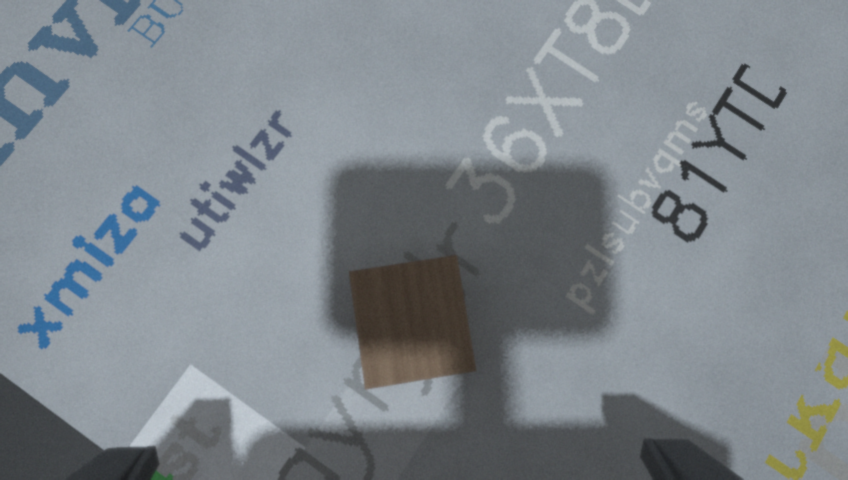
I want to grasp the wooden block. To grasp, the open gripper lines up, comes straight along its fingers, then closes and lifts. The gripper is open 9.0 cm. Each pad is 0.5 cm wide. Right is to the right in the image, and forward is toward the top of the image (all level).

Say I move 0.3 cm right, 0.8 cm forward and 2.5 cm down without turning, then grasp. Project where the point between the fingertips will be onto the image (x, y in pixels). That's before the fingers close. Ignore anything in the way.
(417, 388)

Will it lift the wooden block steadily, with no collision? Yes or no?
No
